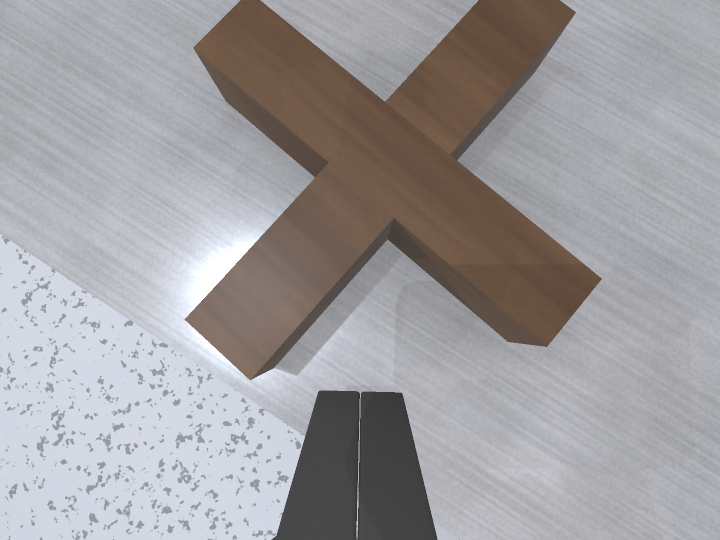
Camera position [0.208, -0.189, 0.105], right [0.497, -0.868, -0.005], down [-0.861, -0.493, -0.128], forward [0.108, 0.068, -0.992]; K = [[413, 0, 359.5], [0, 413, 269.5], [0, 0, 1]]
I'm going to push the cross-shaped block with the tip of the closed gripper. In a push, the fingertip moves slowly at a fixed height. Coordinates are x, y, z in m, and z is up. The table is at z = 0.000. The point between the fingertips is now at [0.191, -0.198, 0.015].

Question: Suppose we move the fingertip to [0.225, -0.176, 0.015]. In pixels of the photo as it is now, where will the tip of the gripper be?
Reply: [348, 227]

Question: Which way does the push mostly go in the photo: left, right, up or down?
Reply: up

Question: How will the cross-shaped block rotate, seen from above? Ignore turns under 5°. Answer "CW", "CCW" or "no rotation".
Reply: CW

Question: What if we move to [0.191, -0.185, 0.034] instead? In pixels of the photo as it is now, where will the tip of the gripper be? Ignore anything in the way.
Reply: [292, 400]

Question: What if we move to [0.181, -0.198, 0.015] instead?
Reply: [334, 459]

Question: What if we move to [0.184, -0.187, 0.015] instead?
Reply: [295, 416]

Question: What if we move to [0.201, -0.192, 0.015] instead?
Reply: [357, 359]
